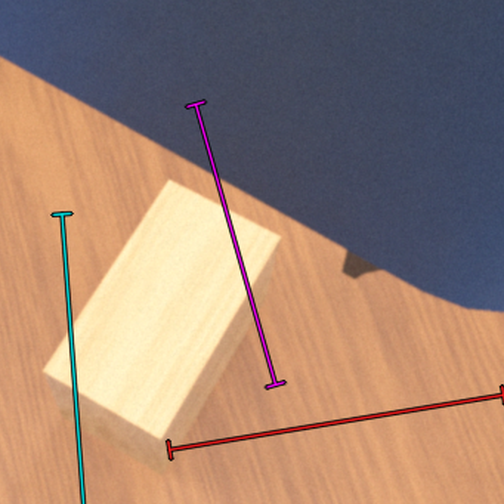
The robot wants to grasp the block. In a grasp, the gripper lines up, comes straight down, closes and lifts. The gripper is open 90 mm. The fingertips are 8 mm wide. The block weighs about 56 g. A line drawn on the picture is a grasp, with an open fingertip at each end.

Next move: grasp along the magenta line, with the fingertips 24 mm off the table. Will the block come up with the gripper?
No.
